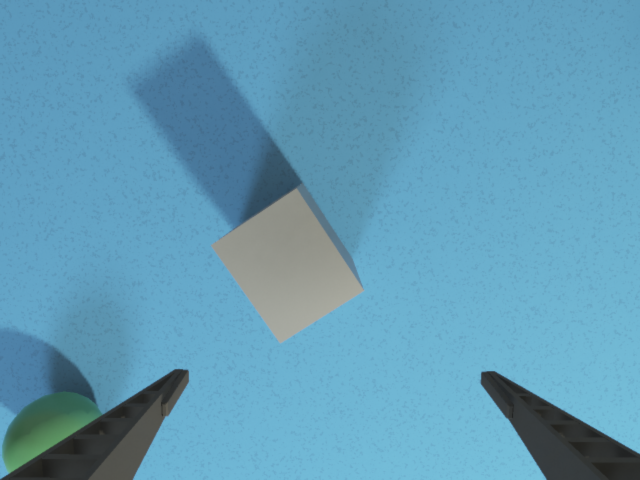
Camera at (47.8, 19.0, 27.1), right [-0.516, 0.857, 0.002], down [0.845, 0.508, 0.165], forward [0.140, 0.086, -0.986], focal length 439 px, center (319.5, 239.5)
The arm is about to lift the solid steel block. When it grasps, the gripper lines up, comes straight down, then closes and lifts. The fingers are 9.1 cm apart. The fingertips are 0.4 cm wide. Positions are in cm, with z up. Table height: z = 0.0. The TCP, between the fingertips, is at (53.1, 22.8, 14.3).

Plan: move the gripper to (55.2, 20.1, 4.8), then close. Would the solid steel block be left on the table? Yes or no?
Yes
